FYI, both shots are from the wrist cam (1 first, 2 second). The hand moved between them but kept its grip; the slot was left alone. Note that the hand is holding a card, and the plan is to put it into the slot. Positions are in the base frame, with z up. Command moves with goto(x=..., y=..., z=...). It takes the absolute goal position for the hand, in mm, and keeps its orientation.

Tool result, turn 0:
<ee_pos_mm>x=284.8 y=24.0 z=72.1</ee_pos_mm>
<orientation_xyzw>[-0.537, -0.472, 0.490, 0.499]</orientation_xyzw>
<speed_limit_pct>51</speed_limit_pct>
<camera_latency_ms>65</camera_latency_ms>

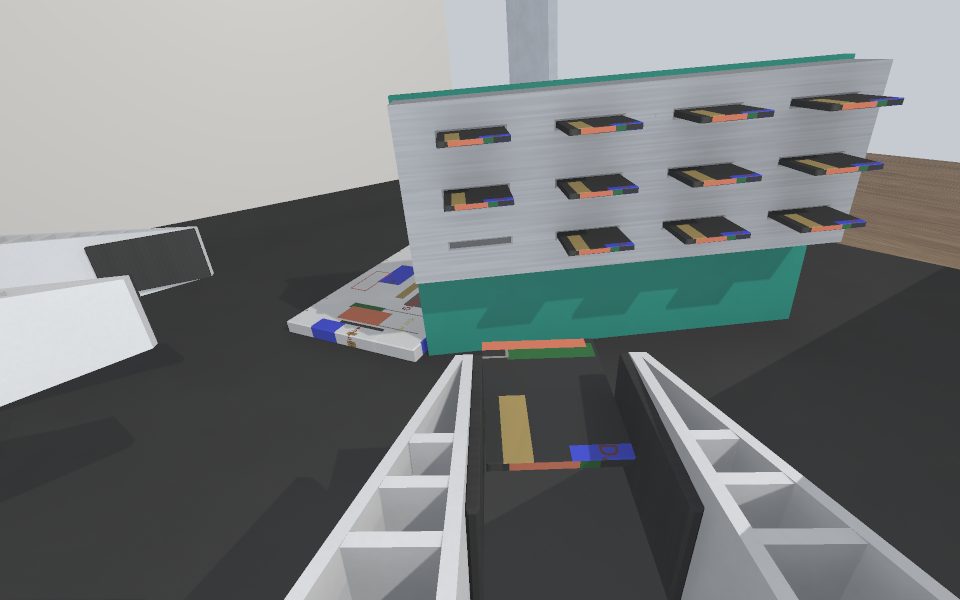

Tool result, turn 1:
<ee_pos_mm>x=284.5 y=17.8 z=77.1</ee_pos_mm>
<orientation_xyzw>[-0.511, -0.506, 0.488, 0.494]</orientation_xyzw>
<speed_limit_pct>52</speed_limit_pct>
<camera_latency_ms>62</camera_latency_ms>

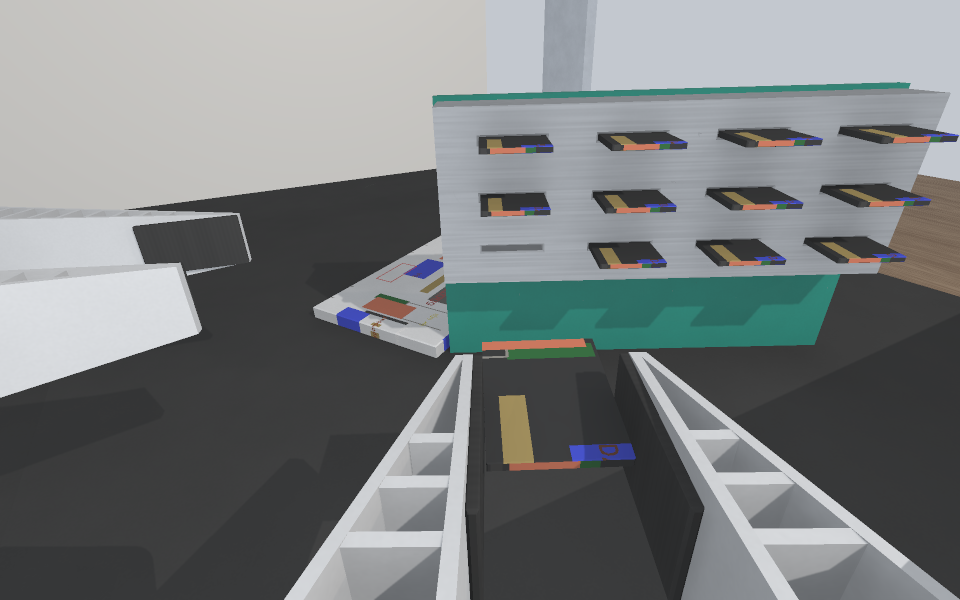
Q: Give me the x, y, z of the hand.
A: x=284.5 y=17.8 z=77.1
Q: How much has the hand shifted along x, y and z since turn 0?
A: x=-0.3 y=-6.2 z=5.0
